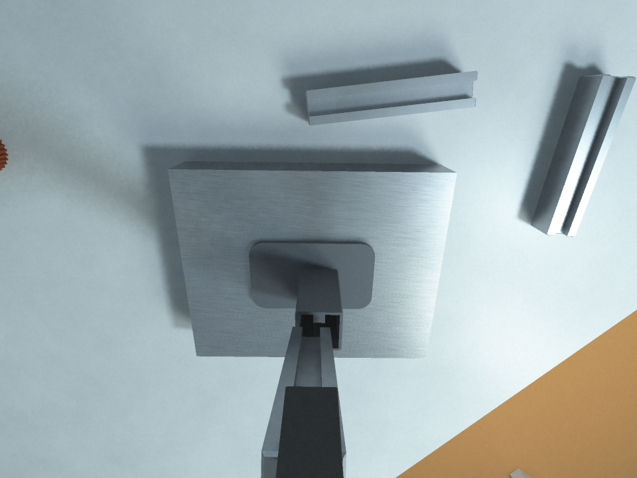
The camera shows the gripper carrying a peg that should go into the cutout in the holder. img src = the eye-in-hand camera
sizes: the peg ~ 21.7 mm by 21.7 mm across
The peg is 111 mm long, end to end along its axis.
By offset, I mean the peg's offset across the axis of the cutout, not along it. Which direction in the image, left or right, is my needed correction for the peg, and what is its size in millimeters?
Right, 5 mm
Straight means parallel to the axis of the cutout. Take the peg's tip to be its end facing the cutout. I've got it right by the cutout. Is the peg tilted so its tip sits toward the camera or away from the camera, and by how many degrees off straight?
Tip away from the camera, 20°
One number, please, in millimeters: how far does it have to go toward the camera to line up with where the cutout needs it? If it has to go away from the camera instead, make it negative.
+2 mm
